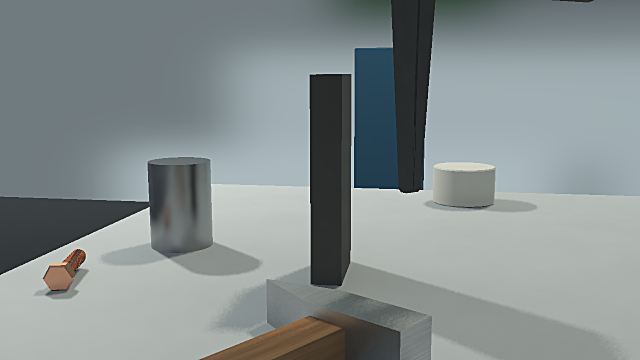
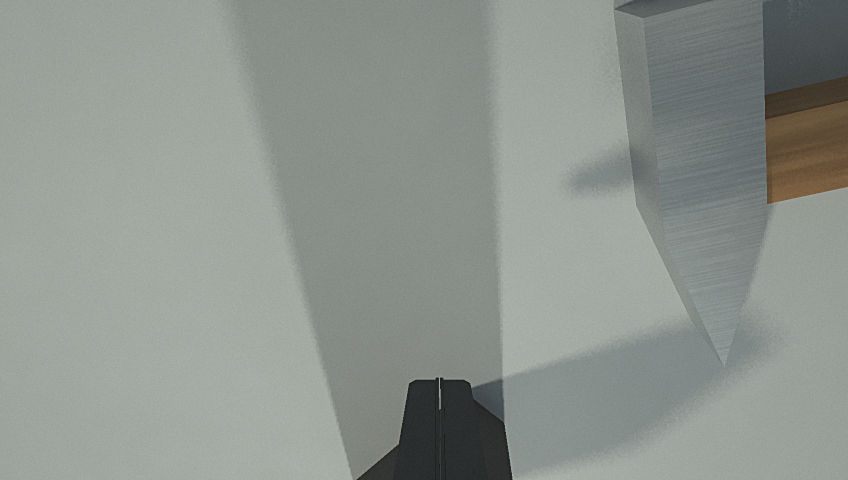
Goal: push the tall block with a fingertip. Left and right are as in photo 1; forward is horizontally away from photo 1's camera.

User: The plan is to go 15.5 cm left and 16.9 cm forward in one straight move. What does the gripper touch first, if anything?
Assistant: The tall block
